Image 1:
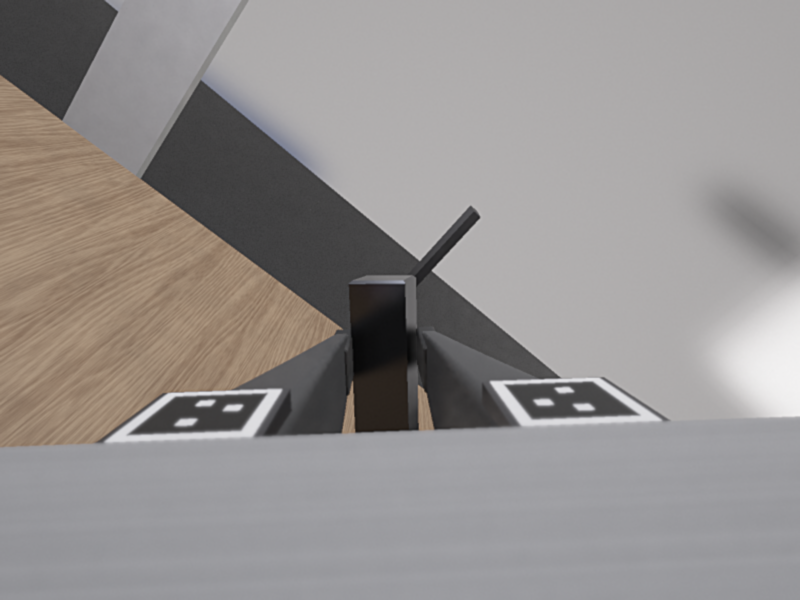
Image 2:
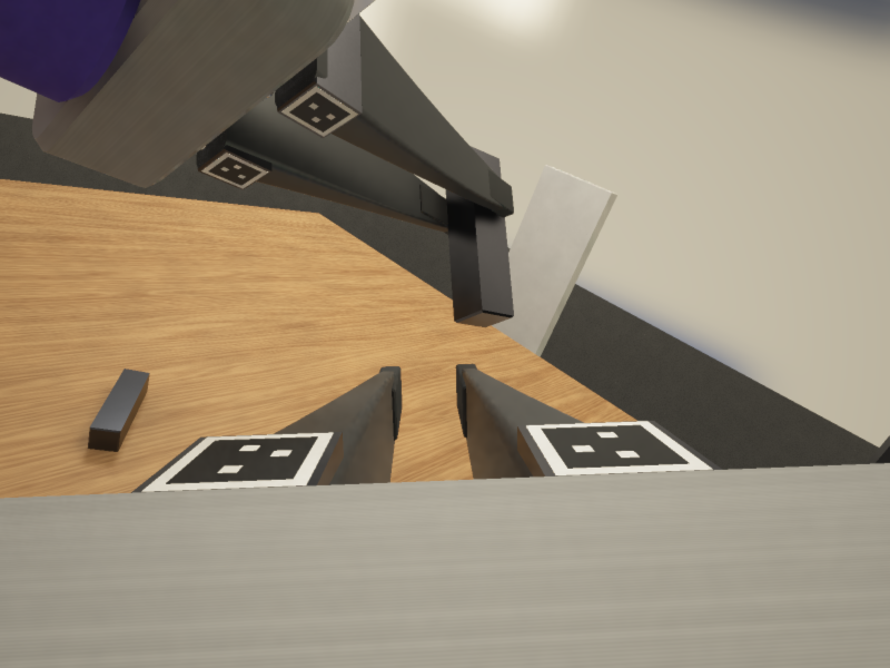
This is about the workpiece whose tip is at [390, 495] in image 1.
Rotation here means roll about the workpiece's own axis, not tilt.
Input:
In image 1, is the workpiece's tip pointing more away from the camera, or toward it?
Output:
away
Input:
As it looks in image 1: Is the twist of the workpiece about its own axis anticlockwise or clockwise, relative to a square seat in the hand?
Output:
clockwise
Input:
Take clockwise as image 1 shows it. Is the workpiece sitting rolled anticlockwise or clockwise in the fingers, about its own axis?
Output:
clockwise
